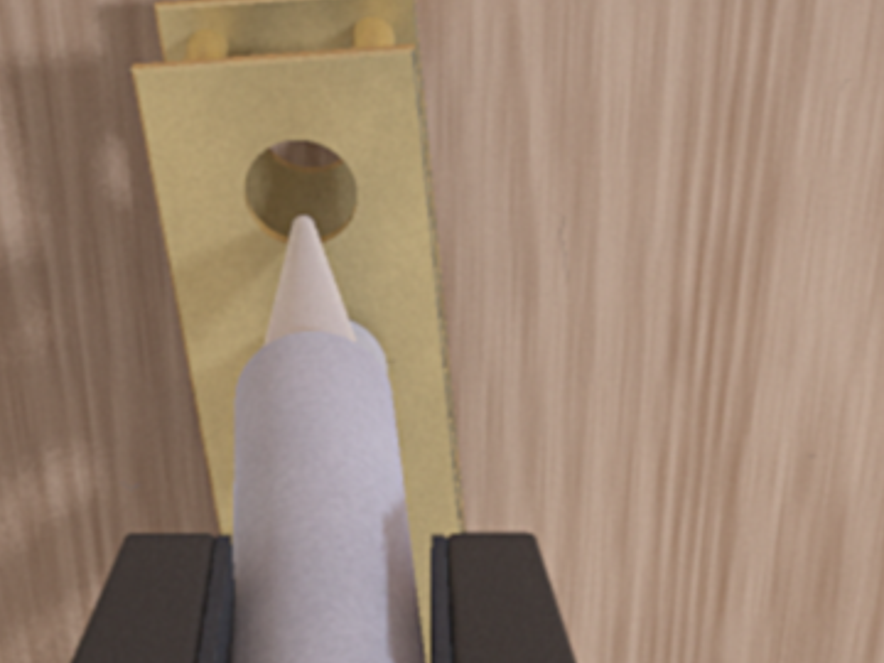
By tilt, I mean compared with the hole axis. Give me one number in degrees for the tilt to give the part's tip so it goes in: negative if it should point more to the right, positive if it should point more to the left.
-4°
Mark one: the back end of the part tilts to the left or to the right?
right
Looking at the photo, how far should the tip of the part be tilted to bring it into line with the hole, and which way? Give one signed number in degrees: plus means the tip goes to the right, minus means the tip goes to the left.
4°
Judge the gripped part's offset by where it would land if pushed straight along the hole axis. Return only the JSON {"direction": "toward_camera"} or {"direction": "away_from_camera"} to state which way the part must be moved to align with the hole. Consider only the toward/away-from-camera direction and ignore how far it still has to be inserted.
{"direction": "toward_camera"}
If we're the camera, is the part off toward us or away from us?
away from us
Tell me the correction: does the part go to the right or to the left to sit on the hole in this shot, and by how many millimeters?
To the left, 1 millimeter
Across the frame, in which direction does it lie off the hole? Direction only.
right
